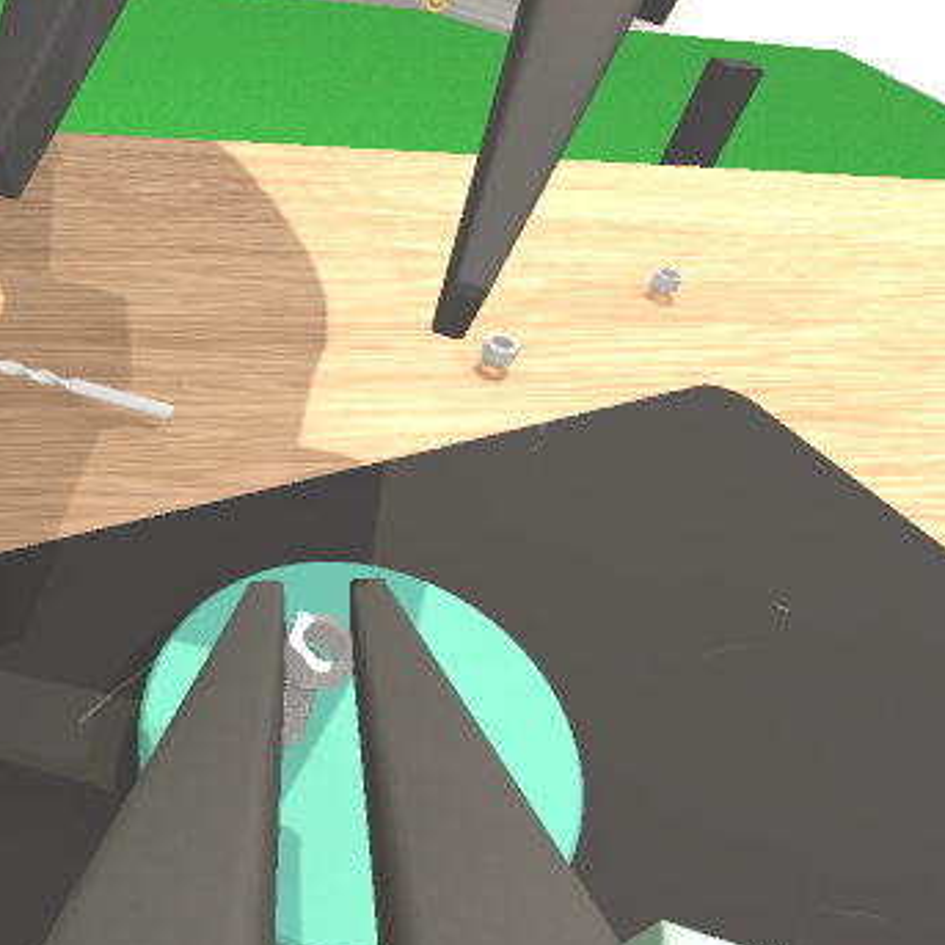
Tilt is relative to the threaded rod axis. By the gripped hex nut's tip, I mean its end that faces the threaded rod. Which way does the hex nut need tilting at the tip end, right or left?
Right
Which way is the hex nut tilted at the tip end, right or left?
Left
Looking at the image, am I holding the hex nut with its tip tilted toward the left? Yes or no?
Yes
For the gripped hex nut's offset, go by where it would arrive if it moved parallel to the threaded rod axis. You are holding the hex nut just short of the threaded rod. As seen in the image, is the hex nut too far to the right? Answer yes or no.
Yes
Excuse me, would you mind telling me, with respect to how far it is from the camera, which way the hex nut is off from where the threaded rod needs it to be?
Too near the camera
